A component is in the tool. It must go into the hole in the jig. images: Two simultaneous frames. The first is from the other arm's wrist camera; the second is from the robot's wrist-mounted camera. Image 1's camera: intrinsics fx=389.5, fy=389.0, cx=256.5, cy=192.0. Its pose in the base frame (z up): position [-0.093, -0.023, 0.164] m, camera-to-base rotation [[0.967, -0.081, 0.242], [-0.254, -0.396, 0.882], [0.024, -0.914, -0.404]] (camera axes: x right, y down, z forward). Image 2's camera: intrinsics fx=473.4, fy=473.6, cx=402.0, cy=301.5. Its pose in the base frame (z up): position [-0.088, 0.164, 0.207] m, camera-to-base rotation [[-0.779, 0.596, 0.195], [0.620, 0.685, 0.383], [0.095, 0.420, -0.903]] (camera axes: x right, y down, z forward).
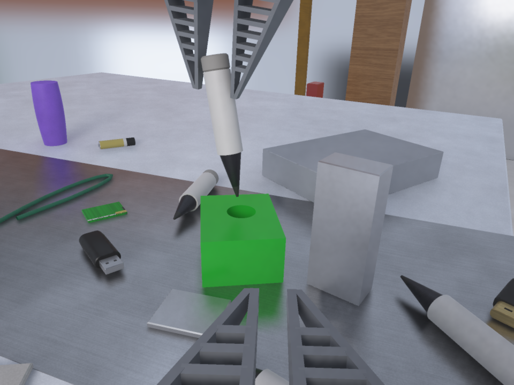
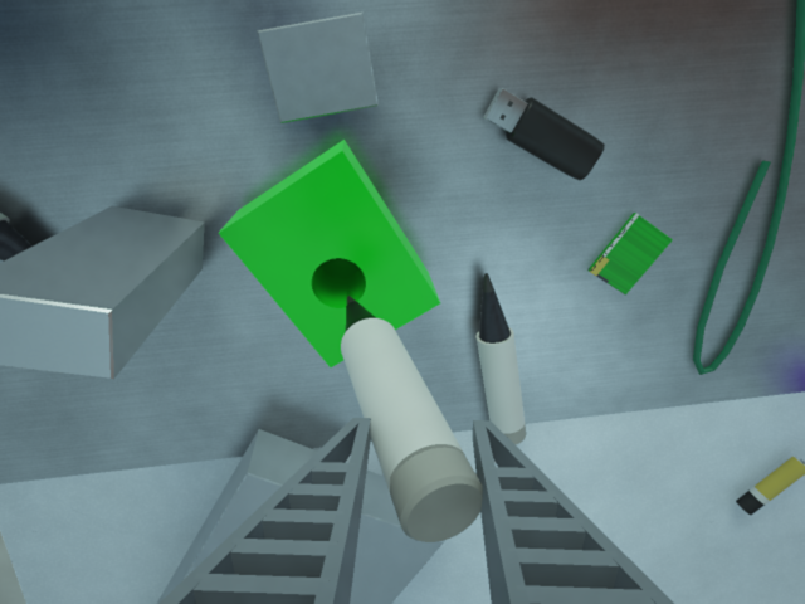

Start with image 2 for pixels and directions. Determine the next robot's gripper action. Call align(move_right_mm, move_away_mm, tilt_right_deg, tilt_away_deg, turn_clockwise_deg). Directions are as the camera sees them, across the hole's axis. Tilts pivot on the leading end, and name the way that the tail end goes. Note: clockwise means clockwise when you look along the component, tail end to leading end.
align(-3.9, -1.2, -12, -2, 0)
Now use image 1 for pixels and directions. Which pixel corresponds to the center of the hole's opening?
(241, 211)
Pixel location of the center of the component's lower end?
(237, 196)
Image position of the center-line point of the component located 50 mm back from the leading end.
(225, 124)
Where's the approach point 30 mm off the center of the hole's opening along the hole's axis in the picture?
(241, 170)
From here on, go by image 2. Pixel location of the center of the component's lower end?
(349, 298)
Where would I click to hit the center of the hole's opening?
(338, 283)
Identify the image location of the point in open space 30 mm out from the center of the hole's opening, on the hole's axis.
(336, 320)
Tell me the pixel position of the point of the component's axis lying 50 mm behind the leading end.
(385, 380)
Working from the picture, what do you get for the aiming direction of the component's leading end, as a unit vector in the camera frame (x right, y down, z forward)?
[-0.29, -0.45, 0.85]
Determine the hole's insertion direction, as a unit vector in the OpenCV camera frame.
[-0.09, -0.42, 0.90]
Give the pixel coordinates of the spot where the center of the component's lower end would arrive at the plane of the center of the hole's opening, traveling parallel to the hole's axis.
(349, 287)
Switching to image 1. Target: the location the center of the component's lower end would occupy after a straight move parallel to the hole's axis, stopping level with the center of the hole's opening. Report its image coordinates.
(237, 209)
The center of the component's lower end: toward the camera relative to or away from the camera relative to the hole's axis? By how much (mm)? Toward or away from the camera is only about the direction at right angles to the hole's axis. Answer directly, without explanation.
Away, 3.0 mm
